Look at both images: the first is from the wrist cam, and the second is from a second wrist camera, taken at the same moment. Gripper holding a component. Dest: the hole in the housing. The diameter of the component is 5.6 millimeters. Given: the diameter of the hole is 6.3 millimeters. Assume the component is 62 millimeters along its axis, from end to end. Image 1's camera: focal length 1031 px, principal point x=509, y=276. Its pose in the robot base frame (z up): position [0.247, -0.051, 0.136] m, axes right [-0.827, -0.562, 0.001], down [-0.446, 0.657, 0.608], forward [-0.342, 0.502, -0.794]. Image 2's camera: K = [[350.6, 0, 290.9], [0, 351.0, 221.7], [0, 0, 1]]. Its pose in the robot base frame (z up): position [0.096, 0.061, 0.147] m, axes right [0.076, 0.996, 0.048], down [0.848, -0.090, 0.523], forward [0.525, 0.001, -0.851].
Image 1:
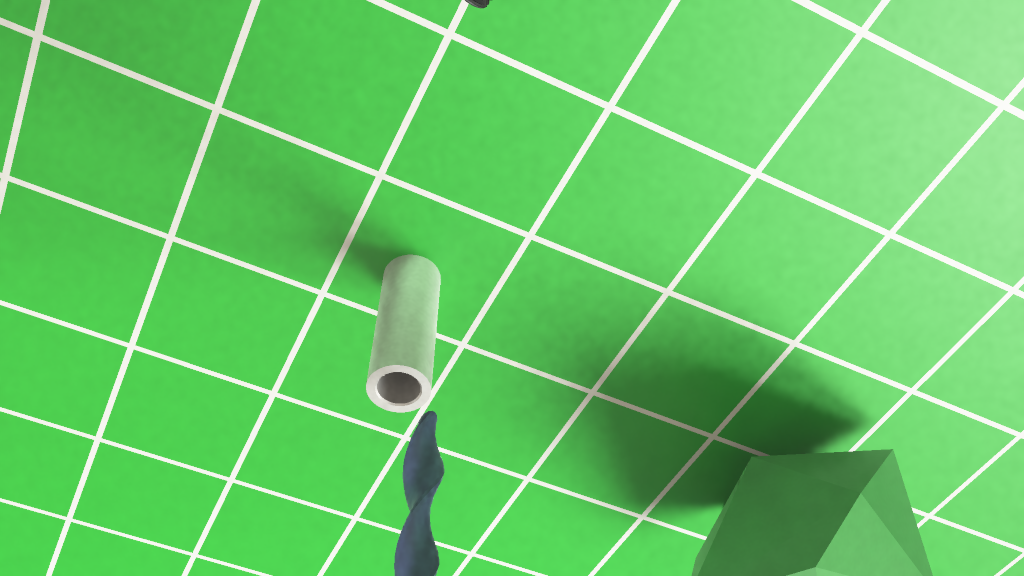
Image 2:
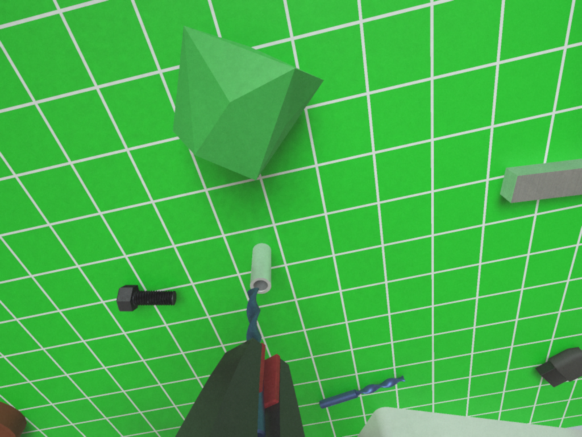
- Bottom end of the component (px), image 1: x=427, y=423
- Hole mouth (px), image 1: x=398, y=389
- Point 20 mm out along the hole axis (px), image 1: x=385, y=496
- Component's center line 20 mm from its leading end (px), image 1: x=418, y=546
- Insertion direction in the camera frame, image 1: [0.00, -0.61, 0.79]
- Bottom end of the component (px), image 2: x=253, y=290
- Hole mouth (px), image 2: x=260, y=285
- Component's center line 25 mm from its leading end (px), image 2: x=253, y=334
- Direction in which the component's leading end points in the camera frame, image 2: [-0.11, -0.48, 0.87]
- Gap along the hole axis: 7 mm
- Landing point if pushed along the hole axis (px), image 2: x=253, y=280
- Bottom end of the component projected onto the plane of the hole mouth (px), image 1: x=430, y=389
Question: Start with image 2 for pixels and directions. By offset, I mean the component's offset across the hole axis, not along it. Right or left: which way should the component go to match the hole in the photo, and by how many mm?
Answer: Right, 3 mm
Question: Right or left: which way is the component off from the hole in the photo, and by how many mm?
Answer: Left, 3 mm
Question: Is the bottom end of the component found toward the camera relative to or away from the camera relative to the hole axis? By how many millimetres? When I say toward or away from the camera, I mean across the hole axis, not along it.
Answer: Toward, 3 mm
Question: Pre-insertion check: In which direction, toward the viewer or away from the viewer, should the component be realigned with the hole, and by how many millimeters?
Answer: Away from the viewer, 3 mm
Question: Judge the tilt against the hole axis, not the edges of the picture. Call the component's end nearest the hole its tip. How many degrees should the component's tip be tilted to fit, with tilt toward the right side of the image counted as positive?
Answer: 3°
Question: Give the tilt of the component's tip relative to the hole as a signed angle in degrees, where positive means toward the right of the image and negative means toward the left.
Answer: -3°
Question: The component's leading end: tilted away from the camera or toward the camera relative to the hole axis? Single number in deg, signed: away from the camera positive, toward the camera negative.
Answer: +3
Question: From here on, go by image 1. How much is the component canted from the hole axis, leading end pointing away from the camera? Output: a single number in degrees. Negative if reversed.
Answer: -4
